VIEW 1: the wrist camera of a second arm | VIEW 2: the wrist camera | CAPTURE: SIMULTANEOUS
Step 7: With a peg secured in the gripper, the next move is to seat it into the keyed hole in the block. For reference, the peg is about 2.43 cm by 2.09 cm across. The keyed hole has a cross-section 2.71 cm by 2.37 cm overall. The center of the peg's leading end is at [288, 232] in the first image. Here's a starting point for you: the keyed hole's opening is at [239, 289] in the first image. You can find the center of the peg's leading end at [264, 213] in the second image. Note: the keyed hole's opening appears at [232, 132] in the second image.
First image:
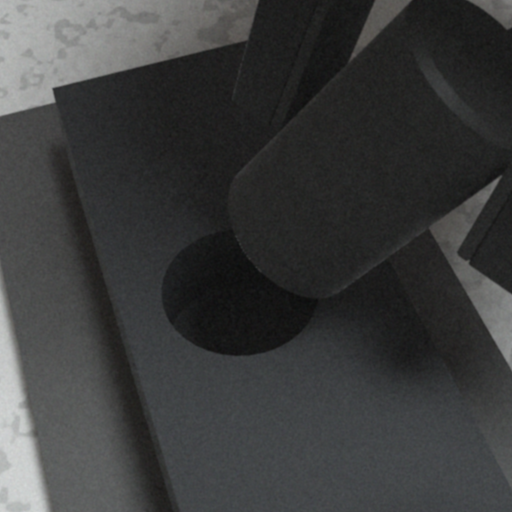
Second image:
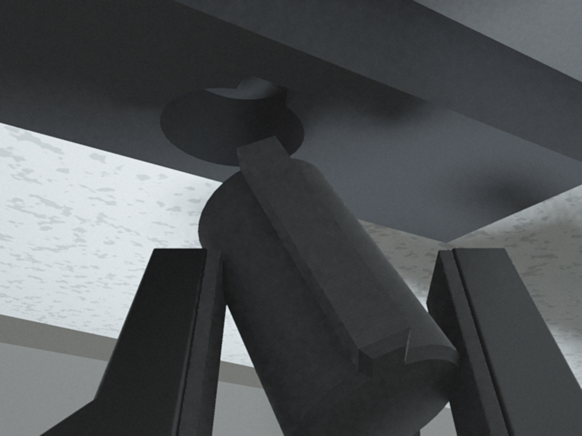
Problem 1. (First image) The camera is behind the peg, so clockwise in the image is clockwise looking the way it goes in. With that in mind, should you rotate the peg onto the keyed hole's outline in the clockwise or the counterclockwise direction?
Rotate it in the clockwise direction.
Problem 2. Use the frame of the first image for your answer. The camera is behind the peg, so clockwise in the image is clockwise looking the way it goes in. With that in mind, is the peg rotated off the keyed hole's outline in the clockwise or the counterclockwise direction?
It's rotated off in the counterclockwise direction.
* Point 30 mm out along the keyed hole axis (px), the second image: [214, 310]
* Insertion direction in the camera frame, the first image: [0.08, 0.56, 0.82]
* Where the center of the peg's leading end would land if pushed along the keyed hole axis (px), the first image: [285, 300]
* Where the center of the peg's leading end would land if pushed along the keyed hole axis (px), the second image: [270, 122]
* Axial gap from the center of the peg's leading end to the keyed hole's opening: 15.8 mm
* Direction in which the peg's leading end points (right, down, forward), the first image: [-0.50, 0.44, 0.75]
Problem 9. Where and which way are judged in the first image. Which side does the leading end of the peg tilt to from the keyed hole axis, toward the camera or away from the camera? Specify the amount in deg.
Away, 2°
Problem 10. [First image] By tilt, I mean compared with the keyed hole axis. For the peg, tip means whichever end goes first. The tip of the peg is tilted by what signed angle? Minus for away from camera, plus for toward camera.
-2°
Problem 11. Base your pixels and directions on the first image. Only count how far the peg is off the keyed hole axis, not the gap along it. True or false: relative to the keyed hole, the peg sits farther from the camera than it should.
False
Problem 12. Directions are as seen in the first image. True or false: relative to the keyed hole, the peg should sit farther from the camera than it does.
True
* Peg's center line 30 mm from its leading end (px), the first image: [451, 94]
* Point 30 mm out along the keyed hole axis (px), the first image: [236, 146]
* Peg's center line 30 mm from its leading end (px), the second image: [360, 377]
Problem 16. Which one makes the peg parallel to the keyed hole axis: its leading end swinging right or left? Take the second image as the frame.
Right
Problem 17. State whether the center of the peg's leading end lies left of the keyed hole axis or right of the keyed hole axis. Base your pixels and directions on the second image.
Right
